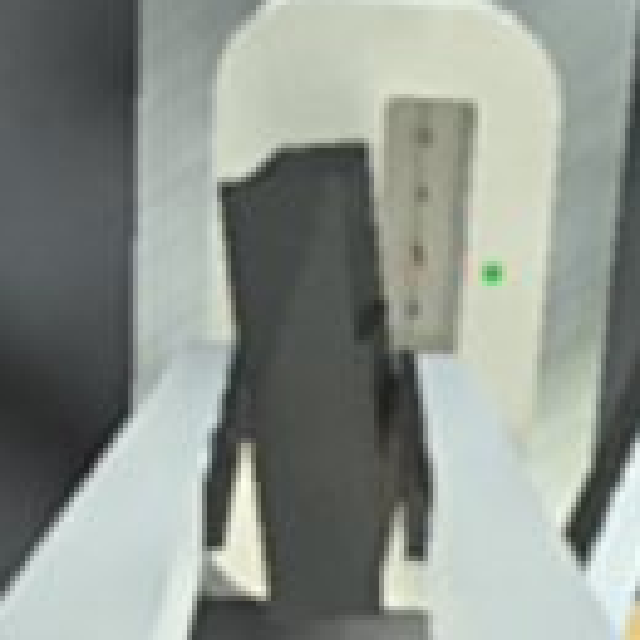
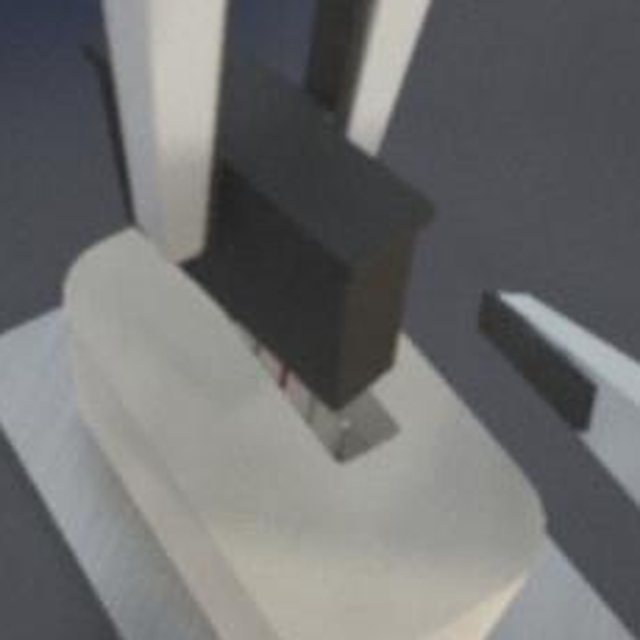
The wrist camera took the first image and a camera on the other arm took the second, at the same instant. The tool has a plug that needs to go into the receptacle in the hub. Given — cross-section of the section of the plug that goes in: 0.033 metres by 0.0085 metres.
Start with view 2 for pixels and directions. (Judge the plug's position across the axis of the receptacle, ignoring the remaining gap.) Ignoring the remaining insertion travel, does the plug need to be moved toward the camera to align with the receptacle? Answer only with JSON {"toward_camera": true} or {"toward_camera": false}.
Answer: {"toward_camera": false}

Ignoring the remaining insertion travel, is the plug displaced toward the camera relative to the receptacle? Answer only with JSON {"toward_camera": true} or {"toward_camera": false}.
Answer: {"toward_camera": true}

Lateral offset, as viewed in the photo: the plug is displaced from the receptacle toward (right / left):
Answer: Left

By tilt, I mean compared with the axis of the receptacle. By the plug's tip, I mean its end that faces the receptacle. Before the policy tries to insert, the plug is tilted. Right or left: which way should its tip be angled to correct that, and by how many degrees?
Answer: Left, 4 degrees

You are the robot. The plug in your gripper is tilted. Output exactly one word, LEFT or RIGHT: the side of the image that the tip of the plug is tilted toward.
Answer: RIGHT

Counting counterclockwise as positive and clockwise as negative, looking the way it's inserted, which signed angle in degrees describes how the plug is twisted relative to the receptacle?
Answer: 9°

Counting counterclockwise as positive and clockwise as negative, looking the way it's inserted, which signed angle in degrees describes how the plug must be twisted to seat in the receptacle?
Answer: -9°

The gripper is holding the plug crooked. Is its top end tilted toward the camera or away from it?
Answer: toward

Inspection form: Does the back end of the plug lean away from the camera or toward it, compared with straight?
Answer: The back end leans 3° toward the camera.

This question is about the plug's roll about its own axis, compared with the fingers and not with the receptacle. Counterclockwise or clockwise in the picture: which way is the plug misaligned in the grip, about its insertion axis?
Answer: counterclockwise

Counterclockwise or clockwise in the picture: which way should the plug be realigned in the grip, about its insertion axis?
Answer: clockwise
